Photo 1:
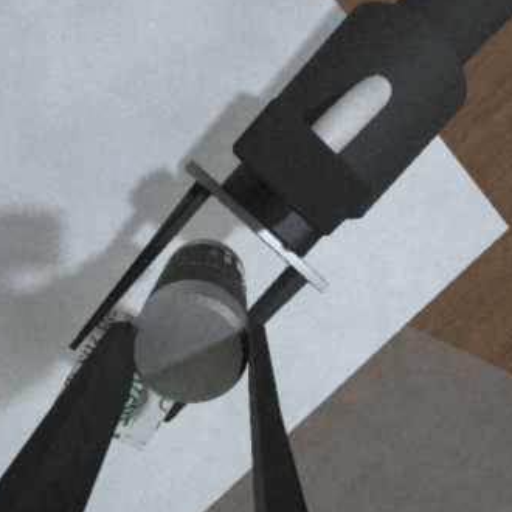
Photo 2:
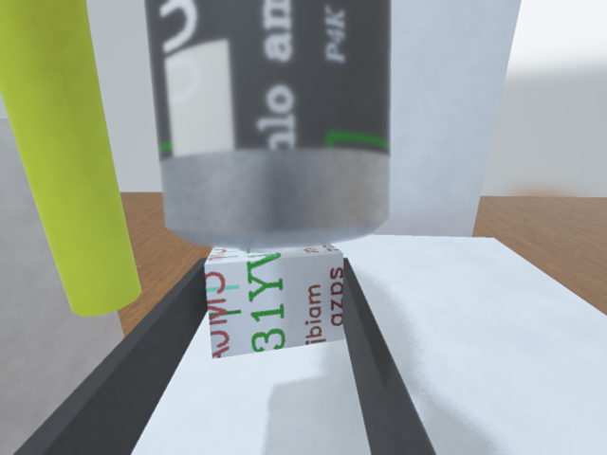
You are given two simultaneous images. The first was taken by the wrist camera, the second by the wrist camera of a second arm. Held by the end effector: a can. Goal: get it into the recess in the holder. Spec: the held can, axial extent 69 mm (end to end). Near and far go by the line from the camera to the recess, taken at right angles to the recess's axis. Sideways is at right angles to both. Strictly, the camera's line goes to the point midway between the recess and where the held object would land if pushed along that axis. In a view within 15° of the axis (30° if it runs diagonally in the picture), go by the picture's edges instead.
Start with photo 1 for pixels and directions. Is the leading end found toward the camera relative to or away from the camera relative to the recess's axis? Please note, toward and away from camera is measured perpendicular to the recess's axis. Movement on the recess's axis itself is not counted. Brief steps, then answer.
Photo 1: leading end at [205, 277], recess at [112, 393]
Photo 2: leading end at [280, 229], recess at [277, 243]
Let g be the gap along the axis, d the offset away from photo 1's camera, and s the offset to the right in photo 1
s ≈ 20.3 mm
In photo 1 it looks -56.9 mm out along the axis: 0.57 g + 0.82 d - 0.06 s = -56.9
In photo 2 it looks 2.2 mm out along the axis: 0.98 g + 0.18 d - 0.05 s = 2.2
Solving: g = 18.1 mm, d = -80.5 mm
Final answer: toward
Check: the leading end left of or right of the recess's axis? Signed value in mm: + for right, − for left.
20.3
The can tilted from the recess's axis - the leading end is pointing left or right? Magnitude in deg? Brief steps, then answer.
Leading end at [205, 277]
50 mm back along its center line: [194, 325]
If it were straight, that would be at [195, 325]
The difference has a component of 0.6 px left
At about 3.17 px/mm, that's 0.6 / 3.17 = 0.2 mm
Its tail end leans asin(0.2 / 50) = 0° that way
Final answer: 0°
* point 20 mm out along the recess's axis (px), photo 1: [101, 416]
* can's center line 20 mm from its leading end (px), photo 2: [275, 101]
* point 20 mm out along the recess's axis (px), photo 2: [275, 200]
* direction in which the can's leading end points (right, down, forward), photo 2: [0.03, 0.99, 0.12]
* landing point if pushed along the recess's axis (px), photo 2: [285, 335]
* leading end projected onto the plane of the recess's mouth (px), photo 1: [207, 264]
